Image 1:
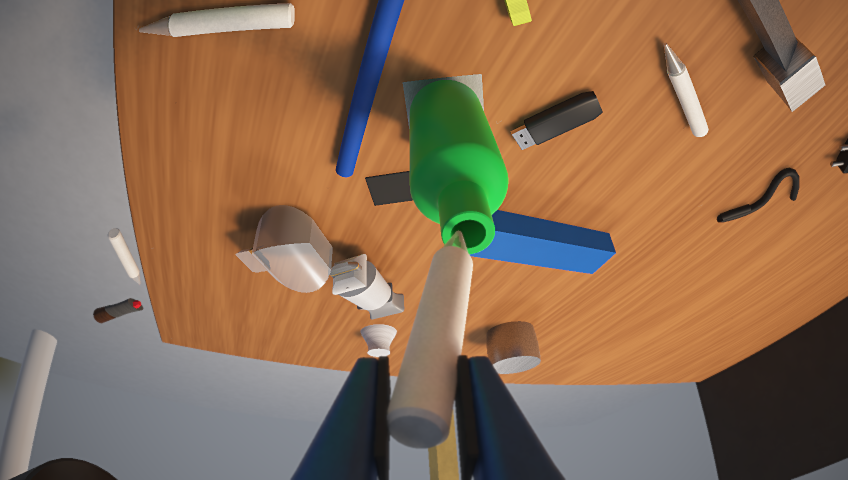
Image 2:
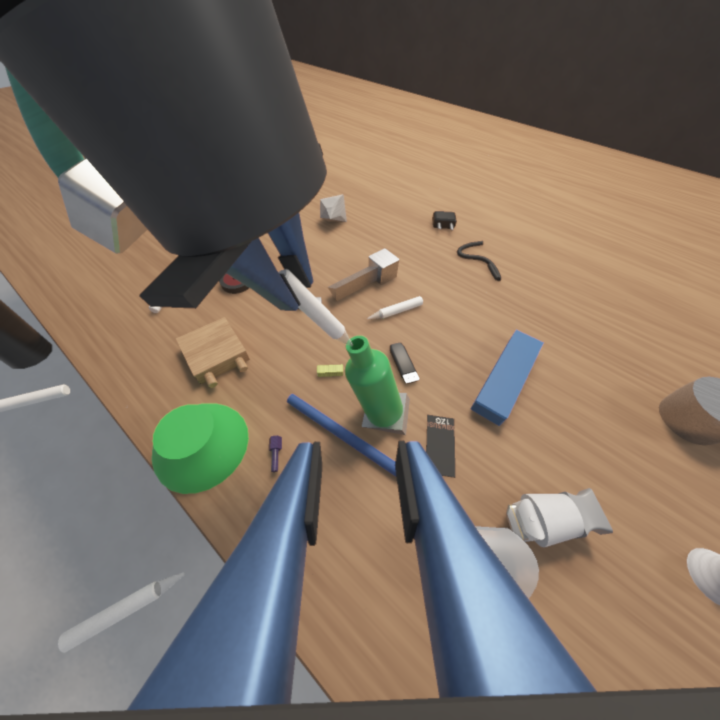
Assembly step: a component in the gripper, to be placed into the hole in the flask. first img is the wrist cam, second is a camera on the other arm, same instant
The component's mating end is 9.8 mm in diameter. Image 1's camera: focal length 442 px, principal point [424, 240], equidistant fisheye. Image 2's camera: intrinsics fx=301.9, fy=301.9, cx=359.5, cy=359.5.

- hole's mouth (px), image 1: [468, 234]
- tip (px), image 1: [458, 233]
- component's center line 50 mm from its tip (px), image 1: [436, 339]
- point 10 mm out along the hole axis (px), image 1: [472, 254]
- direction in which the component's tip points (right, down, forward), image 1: [0.16, -0.45, 0.88]
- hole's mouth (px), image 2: [356, 344]
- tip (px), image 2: [351, 345]
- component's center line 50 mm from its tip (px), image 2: [308, 304]
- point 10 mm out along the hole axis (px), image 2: [352, 334]
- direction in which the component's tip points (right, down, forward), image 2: [0.47, 0.44, 0.76]
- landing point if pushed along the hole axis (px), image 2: [352, 347]
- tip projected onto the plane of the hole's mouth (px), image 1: [457, 228]

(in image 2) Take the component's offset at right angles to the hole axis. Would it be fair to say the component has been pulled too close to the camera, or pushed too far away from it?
pulled

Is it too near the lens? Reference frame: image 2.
Yes

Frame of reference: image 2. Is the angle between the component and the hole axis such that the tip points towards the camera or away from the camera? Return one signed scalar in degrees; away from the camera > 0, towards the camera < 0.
+3

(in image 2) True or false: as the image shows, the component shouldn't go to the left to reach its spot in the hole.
True

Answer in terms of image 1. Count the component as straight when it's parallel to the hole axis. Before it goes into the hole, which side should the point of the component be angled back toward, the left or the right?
It should be angled back toward the left.

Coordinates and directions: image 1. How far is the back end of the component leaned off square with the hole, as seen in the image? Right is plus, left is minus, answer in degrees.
-9°

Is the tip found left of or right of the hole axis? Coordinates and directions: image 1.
left
